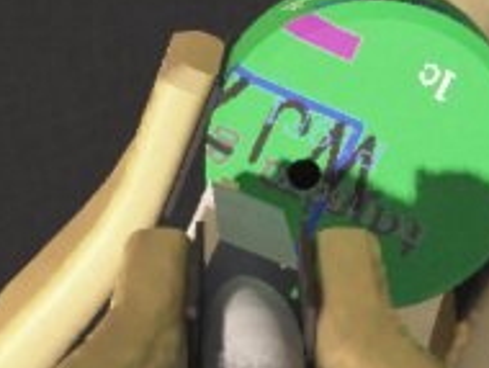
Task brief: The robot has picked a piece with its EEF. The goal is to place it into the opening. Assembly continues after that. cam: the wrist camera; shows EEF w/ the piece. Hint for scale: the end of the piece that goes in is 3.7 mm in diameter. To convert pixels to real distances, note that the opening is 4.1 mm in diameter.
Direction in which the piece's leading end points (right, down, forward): [-0.06, -0.34, 0.94]
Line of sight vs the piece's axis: 16.1°
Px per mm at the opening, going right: 8.1
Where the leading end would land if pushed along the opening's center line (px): [225, 173]
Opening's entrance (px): [304, 174]
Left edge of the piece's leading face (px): [209, 192]
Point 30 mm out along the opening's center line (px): [314, 266]
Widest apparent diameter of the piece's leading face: 31 px
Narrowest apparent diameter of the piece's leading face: 29 px
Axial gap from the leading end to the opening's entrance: 7 mm
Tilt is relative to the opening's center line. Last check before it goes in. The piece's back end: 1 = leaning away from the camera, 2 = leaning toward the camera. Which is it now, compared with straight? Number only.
2
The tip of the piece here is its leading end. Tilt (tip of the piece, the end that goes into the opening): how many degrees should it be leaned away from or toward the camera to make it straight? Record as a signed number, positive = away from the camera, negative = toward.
-3.5°
